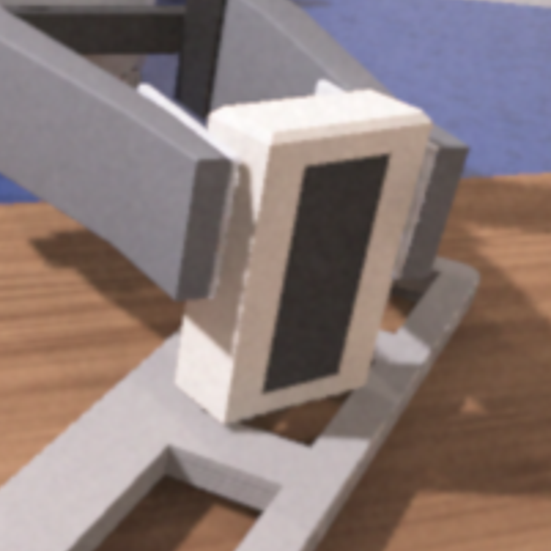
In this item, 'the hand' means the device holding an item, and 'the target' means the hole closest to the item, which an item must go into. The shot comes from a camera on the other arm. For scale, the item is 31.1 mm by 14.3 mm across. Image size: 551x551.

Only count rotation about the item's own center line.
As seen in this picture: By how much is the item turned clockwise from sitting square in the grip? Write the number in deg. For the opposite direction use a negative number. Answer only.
-9
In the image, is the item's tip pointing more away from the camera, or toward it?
Away
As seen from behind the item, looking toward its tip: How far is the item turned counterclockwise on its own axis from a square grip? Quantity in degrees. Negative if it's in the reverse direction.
9
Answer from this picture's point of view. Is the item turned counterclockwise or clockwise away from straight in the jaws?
Counterclockwise
